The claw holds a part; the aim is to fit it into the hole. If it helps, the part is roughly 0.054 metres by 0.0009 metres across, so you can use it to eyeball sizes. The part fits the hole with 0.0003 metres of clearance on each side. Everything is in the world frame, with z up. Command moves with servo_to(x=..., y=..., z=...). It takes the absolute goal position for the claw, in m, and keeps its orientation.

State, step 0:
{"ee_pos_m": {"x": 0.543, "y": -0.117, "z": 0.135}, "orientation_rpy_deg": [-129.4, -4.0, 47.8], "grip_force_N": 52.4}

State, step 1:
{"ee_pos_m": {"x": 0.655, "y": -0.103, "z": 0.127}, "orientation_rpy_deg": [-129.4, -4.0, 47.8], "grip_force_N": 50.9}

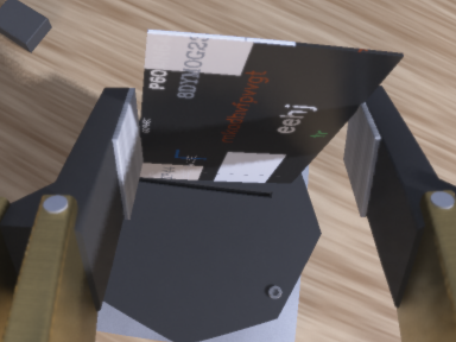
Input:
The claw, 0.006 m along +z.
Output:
servo_to(x=0.655, y=-0.103, z=0.133)
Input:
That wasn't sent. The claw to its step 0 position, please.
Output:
servo_to(x=0.543, y=-0.117, z=0.135)
